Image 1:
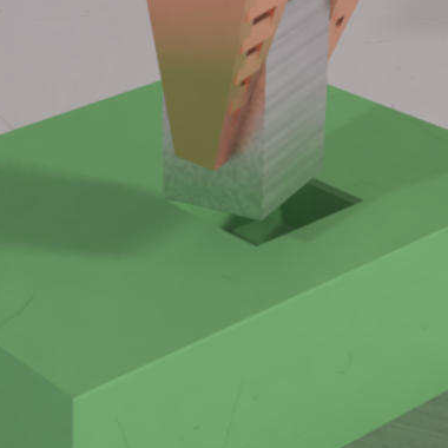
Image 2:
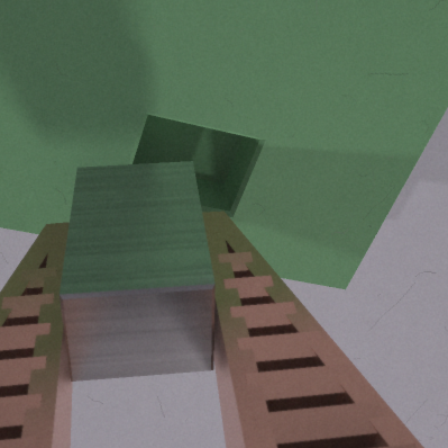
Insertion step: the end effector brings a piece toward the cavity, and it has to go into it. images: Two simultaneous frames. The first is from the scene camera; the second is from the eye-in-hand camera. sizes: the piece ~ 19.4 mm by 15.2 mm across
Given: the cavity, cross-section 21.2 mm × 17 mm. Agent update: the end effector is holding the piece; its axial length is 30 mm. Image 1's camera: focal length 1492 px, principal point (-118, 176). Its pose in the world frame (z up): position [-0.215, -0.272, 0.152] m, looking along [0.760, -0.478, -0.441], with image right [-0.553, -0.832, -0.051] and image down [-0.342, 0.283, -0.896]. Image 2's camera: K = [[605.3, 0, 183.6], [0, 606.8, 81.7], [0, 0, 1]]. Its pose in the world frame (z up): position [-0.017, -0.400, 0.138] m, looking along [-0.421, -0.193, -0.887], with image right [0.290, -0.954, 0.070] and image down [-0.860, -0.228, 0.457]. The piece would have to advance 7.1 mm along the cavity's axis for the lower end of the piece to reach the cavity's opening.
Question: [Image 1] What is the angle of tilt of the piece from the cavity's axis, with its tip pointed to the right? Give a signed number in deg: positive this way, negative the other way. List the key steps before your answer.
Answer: Tip at (243, 185)
10 mm back along its center line: (245, 120)
If it were straight, that would be at (247, 121)
The difference has a component of 2.8 px to the left
At about 7.31 px/mm, that's 2.8 / 7.31 = 0.4 mm
Its back end leans asin(0.4 / 10) = 2° that way, so its tip points to the right
=> 2
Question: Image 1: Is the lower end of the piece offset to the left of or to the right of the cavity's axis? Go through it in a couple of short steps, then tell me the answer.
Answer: Tip at (243, 185), cavity at (264, 200)
Gap along the axis ≈ 7.1 mm
Pushed straight in, it lands at (241, 229)
Its miss has a component of 21.3 px to the left
Scale that way ≈ 6.95 px/mm
Offset = 21.3 / 6.95 = 3.1 mm
=> Left
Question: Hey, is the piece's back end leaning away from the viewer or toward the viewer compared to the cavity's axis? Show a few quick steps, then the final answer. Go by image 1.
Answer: Tip at (243, 185)
10 mm back along its center line: (245, 120)
If it were straight, that would be at (247, 121)
The difference has a component of 1.0 px away from the viewer
At about 2.9 px/mm, that's 1.0 / 2.9 = 0.3 mm
Its back end leans asin(0.3 / 10) = 2° that way, so its tip points toward the viewer
=> Away
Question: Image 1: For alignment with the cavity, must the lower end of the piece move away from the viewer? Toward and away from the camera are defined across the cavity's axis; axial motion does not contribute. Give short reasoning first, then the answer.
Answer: Image 1: tip at (243, 185), cavity at (264, 200)
Image 2: tip at (137, 200), cavity at (191, 167)
Let g be the gap along the axis, d the offset away from image 1's camera, and s the offset to the right in image 1
s ≈ -3.1 mm
In image 1 it looks 2.0 mm out along the axis: 0.89 g + 0.45 d = 2.0
In image 2 it looks -10.1 mm across the axis (right is positive): 0.95 d + 0.32 s = -10.1
Solving: g = 7.1 mm, d = -9.6 mm
=> Yes
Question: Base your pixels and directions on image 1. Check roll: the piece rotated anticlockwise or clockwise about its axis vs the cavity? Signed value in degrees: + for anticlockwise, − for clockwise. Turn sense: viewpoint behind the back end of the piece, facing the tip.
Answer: 17
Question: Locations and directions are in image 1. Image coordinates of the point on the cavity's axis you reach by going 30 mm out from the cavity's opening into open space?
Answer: (277, 12)
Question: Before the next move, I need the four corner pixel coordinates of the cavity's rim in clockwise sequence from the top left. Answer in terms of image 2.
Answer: (148, 116), (260, 141), (230, 213), (124, 192)
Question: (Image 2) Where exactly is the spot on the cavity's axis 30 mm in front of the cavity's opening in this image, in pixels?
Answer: (208, 292)
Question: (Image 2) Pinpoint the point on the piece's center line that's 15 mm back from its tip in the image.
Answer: (138, 258)
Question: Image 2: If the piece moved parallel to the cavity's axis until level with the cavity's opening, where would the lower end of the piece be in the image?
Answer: (137, 175)
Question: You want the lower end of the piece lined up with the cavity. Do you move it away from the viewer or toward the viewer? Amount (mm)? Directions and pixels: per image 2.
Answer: 0.9 mm toward
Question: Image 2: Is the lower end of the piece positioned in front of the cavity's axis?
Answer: No
